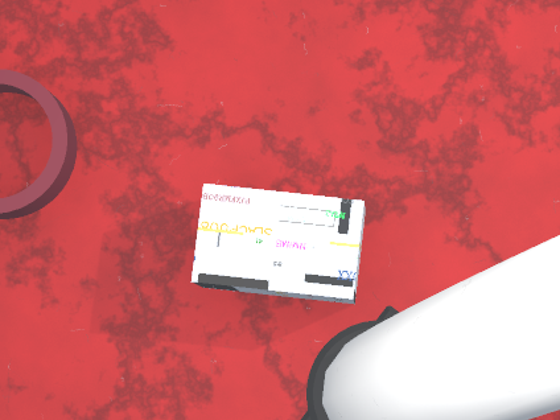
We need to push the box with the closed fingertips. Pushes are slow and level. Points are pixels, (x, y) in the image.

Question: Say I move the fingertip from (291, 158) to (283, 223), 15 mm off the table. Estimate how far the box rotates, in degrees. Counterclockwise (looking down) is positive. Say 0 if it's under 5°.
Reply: 0
